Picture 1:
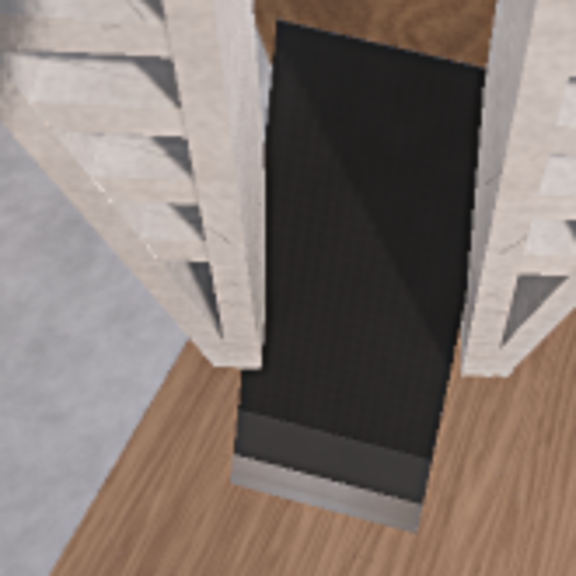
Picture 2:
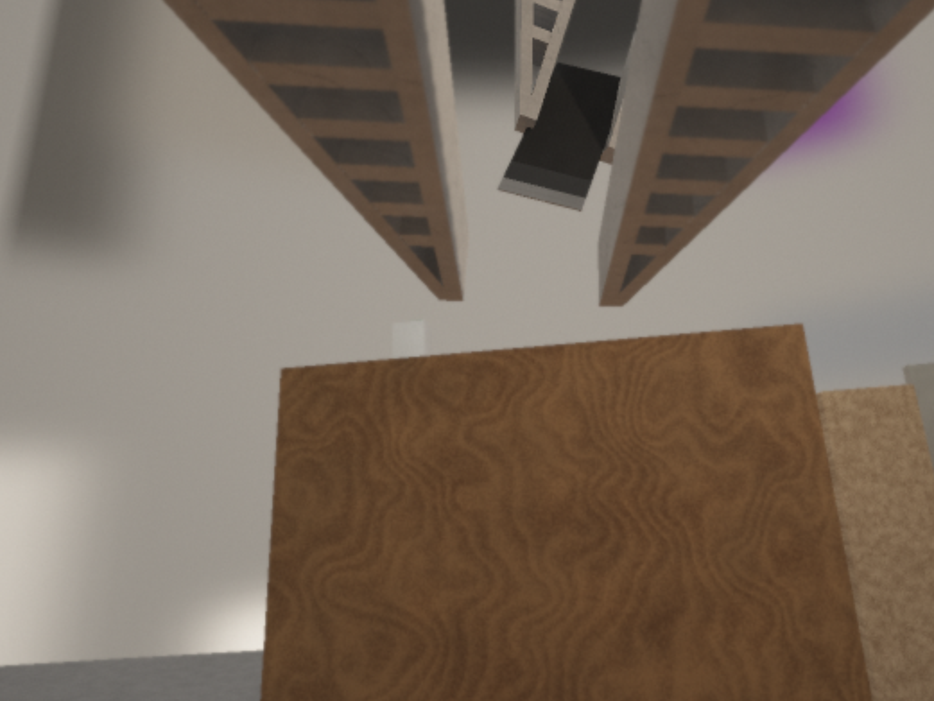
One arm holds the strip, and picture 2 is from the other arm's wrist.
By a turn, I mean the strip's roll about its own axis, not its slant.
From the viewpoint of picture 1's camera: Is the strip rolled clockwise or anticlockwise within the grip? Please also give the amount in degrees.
Clockwise, 14 degrees

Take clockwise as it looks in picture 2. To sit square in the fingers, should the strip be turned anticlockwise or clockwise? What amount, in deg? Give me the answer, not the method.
Clockwise, 14 degrees

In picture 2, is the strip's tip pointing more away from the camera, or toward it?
Toward

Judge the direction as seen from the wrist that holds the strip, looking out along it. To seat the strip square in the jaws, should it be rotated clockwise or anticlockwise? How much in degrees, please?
Anticlockwise, 14 degrees
